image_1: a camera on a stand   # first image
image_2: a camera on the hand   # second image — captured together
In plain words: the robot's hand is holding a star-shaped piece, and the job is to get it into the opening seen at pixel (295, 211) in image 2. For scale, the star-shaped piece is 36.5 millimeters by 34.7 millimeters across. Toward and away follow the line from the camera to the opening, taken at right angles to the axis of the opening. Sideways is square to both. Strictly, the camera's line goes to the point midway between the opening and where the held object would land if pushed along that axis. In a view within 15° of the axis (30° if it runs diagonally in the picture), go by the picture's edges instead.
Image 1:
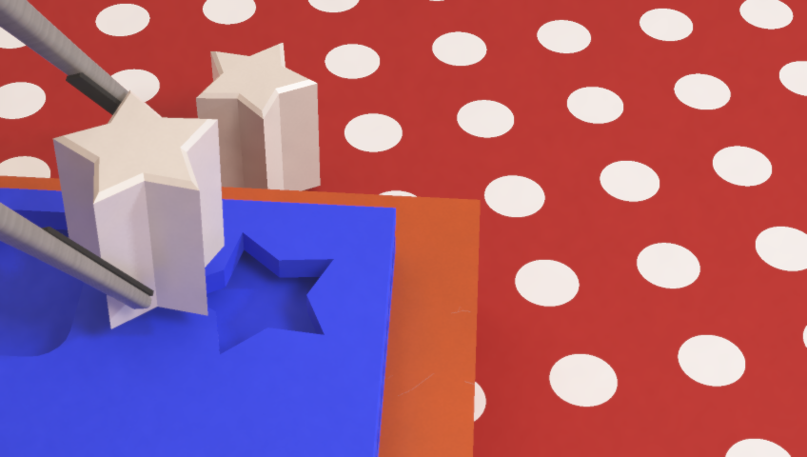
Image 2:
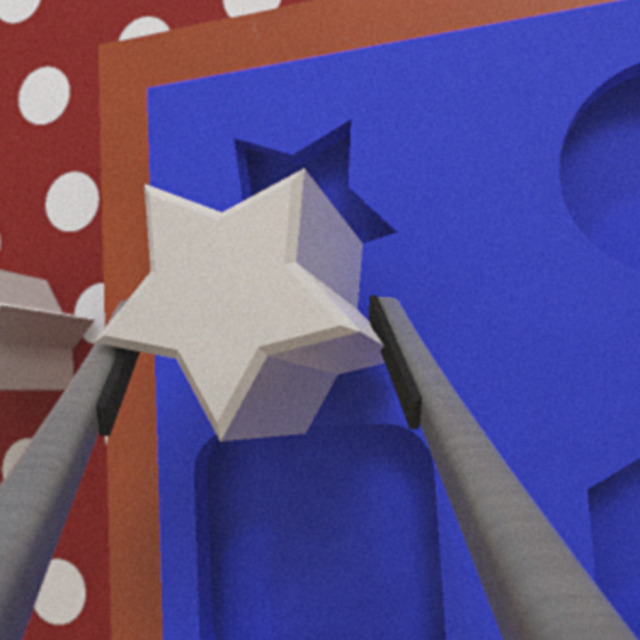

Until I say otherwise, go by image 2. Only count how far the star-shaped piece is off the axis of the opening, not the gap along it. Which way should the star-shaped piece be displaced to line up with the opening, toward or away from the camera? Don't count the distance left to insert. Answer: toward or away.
away
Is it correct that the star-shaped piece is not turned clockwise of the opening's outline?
No
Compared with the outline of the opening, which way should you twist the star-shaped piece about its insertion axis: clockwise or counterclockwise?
Twist it counterclockwise.
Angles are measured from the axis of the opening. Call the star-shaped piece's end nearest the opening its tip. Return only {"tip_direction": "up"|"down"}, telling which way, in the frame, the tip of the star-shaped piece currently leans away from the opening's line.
{"tip_direction": "down"}
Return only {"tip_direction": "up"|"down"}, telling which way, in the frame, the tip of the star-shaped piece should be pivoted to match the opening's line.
{"tip_direction": "up"}
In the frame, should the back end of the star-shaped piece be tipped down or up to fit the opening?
down
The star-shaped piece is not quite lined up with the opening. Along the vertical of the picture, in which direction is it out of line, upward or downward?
Downward
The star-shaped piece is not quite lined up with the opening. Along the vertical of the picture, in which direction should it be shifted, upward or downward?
Upward
